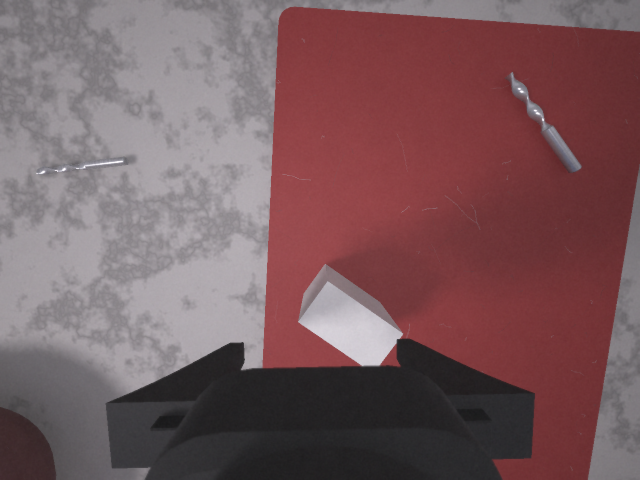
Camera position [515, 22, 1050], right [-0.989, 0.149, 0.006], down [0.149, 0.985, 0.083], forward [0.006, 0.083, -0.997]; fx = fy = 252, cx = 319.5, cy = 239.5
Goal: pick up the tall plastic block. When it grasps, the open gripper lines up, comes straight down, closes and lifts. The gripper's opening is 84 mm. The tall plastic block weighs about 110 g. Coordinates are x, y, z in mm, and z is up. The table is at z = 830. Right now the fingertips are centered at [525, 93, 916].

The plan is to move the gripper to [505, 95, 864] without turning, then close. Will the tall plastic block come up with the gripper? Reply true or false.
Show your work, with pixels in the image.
Open fingertips: [291, 313] and [401, 311]
Their height above the table: 34 mm
Way in: clear.
The fingers overlap it by 29 mm from their tips.
Width at the pads: 67 mm
Once gripped, the pads press on it head-on.
Weight: about 110 g
Center of mass: [345, 310], 2 mm horizontally from the middle of where it's gripped
The pads can hold that.
Answer: true
